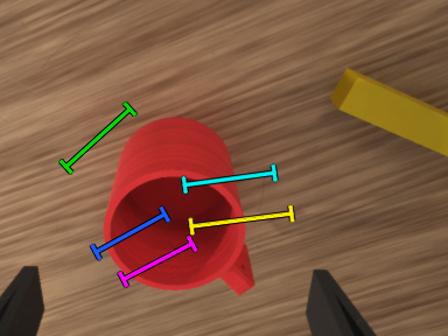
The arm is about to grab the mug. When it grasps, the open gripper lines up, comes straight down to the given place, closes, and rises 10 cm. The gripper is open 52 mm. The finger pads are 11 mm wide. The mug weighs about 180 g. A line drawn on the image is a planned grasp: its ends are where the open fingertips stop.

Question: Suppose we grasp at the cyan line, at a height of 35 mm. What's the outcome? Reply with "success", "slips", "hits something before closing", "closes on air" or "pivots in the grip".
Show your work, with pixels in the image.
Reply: Open fingertips: (184, 185) and (274, 172)
Way in: clear.
The fingers overlap it by 41 mm from their tips.
Width at the pads: 6 mm
Once gripped, the pads press on it about 10° from head-on.
Weight: about 180 g
Center of mass: (181, 201), 33 mm horizontally from the middle of where it's gripped
The pads can hold that.
Answer: success
